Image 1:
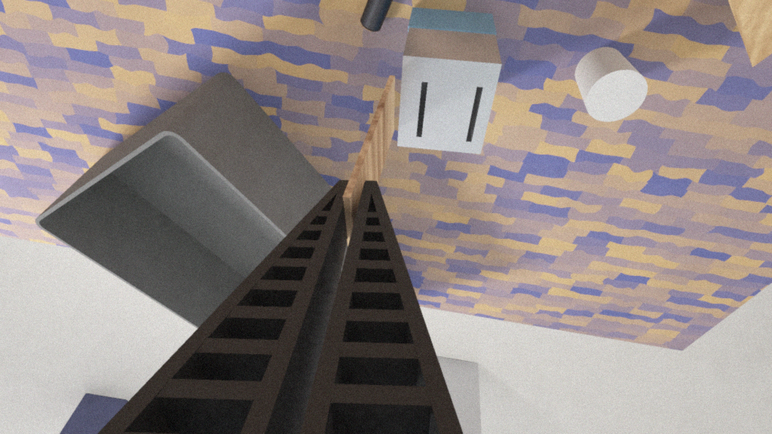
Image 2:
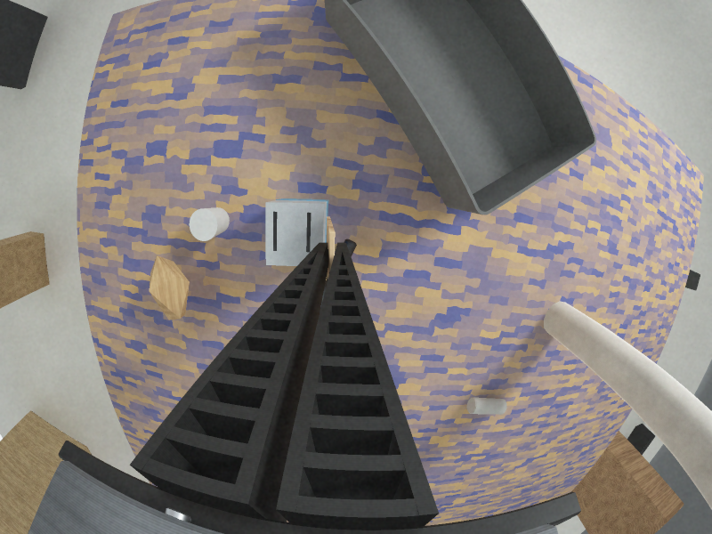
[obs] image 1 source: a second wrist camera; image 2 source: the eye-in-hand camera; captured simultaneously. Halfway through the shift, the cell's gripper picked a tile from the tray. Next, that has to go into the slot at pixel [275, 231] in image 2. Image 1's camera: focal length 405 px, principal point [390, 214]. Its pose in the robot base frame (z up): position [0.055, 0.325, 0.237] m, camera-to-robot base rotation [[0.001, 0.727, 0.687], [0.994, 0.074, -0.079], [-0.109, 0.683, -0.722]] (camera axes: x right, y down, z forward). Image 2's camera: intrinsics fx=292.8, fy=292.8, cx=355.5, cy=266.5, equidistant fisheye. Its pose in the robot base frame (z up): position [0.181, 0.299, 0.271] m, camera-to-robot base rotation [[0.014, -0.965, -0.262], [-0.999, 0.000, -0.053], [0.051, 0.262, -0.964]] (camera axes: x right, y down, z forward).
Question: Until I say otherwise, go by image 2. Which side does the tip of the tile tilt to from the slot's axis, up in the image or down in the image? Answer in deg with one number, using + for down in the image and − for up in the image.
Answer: 1

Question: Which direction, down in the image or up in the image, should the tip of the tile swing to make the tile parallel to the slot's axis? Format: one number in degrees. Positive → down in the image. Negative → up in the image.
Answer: -1

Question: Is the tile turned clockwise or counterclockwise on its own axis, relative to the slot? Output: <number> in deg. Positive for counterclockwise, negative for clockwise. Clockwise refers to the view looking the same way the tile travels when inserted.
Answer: 2

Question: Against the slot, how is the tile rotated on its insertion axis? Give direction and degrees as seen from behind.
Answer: Anticlockwise 2°

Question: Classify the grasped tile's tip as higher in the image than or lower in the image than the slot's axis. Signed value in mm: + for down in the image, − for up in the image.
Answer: 4.4

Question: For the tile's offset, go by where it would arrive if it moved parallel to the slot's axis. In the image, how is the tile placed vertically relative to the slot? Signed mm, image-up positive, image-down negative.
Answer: -4.4 mm

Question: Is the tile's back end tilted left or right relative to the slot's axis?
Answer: Right

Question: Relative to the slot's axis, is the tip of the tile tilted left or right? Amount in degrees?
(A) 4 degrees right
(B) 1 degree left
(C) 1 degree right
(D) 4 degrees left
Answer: D
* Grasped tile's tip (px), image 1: [392, 104]
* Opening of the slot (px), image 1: [474, 115]
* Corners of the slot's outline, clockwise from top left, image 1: [476, 86], [483, 87], [471, 141], [465, 141]
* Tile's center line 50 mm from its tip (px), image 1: [370, 169]
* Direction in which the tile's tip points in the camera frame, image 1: [0.17, -0.69, 0.71]
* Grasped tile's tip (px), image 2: [328, 236]
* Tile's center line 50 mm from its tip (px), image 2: [329, 250]
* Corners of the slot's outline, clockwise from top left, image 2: [273, 211], [277, 211], [276, 250], [273, 250]
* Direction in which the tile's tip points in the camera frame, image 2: [-0.11, -0.25, 0.96]
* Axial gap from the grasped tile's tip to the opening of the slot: 0.4 mm
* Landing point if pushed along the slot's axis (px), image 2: [328, 236]
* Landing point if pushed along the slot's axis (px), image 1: [392, 103]

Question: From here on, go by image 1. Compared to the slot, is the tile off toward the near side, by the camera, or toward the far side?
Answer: Toward the near side, 4.3 mm.

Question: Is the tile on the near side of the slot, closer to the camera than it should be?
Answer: Yes
